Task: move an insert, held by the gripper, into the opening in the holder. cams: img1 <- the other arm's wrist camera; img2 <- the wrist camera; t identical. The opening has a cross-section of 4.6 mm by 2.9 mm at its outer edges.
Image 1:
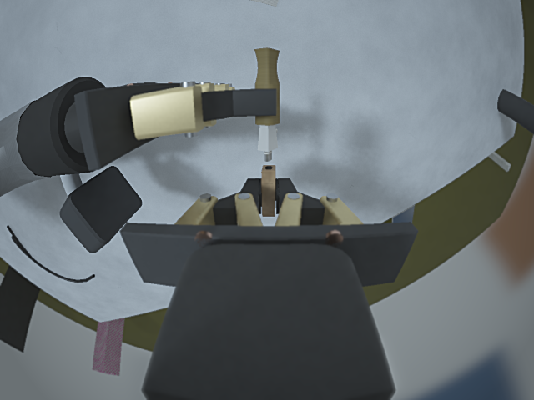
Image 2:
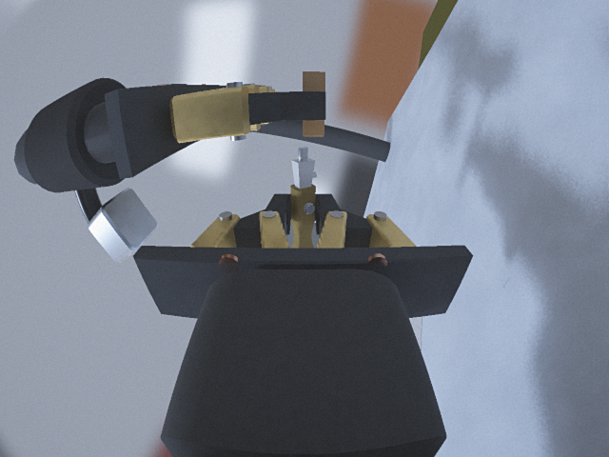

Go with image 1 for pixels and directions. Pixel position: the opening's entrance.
(268, 167)
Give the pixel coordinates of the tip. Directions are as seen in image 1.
(267, 160)
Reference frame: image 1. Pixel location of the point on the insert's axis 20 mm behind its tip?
(267, 113)
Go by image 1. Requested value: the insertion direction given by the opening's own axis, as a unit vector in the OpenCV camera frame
[0.01, 0.87, 0.49]
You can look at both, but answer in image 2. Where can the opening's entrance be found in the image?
(312, 135)
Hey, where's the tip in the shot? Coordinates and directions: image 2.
(303, 147)
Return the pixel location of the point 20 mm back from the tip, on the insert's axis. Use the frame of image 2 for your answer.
(303, 195)
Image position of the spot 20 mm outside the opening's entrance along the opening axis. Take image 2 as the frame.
(312, 184)
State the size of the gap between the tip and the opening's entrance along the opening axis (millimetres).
5
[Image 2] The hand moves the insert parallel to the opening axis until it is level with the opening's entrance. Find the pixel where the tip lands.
(303, 135)
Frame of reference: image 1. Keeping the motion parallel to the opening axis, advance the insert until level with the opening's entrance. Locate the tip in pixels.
(268, 170)
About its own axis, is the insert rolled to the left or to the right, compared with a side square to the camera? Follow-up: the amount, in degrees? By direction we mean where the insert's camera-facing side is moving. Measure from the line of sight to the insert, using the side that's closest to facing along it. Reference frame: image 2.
Can't tell exactly from this view: probably between 4° left and 40° right. A closer look or another angle would help.
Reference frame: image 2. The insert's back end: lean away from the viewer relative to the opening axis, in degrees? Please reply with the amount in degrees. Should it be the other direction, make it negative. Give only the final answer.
0
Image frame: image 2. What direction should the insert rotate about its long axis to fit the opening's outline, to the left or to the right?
left
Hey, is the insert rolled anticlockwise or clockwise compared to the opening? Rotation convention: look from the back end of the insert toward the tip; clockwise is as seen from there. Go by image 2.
clockwise
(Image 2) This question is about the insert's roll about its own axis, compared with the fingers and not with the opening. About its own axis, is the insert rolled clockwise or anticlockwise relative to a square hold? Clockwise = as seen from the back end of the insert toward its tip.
clockwise
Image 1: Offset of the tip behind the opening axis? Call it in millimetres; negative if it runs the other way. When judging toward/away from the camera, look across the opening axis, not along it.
-4
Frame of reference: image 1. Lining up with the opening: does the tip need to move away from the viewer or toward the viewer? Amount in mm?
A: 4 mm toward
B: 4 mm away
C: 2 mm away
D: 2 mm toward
B
